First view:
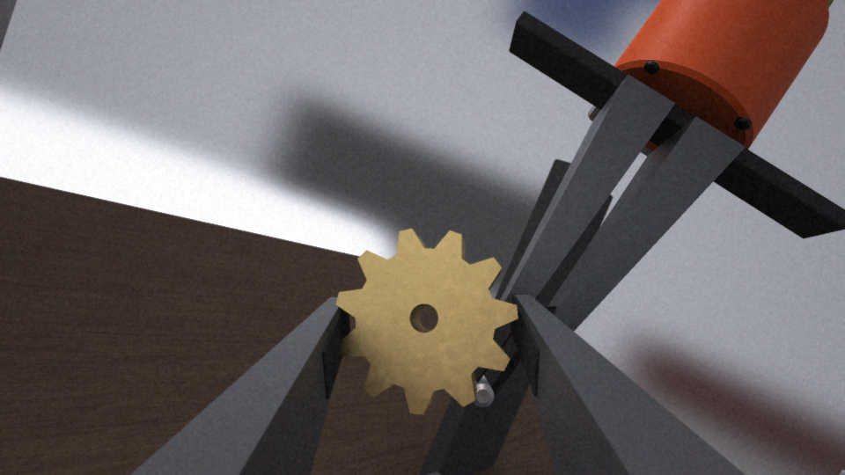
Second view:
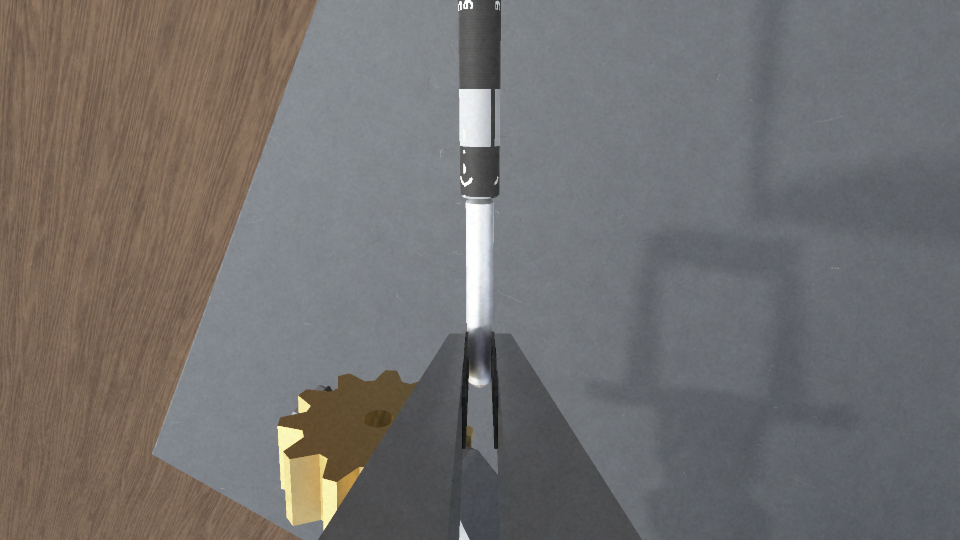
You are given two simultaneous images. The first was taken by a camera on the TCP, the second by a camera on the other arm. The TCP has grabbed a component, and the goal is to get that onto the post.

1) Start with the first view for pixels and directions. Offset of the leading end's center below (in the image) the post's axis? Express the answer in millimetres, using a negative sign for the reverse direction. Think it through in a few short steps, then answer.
Leading end at (432, 318), post at (482, 396)
Gap along the axis ≈ 4.8 mm
Pushed straight on, it lands at (432, 317)
Its miss has a component of 78.2 px up in the image
Scale that way ≈ 3.15 px/mm
Offset = 78.2 / 3.15 = 24.8 mm
=> -24.8

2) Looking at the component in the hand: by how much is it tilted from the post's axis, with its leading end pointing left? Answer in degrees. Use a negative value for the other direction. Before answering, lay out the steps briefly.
Leading end at (432, 318)
20 mm back along its center line: (424, 318)
If it were straight, that would be at (430, 318)
The difference has a component of 6.0 px left
At about 3.56 px/mm, that's 6.0 / 3.56 = 1.7 mm
Its back end leans asin(1.7 / 20) = 5° that way, so its leading end points right
=> -5

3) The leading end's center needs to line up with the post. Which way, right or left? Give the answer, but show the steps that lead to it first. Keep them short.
Leading end at (432, 318), post at (482, 396)
Gap along the axis ≈ 4.8 mm
Pushed straight on, it lands at (432, 317)
Its miss has a component of 49.4 px left
Scale that way ≈ 3.08 px/mm
Offset = 49.4 / 3.08 = 16.0 mm
=> Right
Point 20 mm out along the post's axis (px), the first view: (488, 408)
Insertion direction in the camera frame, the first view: [0.05, 0.15, 0.99]
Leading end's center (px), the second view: (378, 418)
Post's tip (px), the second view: (480, 383)
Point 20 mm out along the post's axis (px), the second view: (480, 443)
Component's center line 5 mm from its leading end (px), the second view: (378, 434)
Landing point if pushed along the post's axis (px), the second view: (377, 402)

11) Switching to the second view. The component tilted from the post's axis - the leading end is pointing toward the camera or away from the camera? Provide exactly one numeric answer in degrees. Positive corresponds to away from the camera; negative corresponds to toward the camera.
-3

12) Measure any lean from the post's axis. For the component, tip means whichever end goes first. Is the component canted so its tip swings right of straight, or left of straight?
Right
